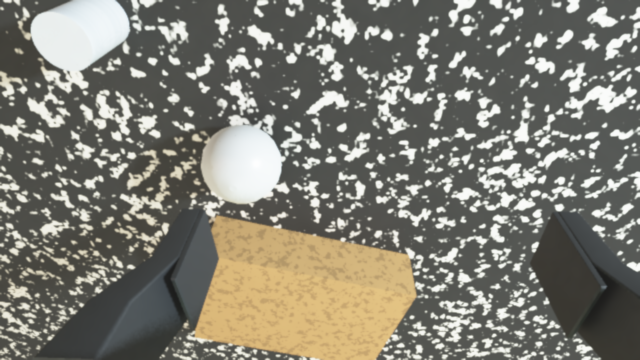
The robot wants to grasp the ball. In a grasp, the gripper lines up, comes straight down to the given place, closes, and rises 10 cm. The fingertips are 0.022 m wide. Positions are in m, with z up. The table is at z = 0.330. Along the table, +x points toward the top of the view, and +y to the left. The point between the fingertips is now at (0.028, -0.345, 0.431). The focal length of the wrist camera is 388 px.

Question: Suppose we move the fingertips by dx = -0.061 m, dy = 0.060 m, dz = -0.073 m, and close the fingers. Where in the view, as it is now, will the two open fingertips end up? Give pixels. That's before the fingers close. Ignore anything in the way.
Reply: (161, 216) and (340, 218)

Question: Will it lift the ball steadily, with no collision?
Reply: No.

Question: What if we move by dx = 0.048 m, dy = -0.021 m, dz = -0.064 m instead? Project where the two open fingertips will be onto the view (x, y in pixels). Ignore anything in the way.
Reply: (292, 24) and (572, 19)

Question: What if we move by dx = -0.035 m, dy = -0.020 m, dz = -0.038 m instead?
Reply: (291, 231) and (523, 234)
